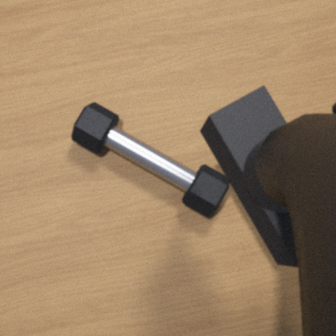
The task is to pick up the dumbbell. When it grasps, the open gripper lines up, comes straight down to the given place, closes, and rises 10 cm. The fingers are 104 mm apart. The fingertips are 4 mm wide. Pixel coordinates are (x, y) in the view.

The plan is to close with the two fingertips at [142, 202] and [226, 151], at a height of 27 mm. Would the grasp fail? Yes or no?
Yes
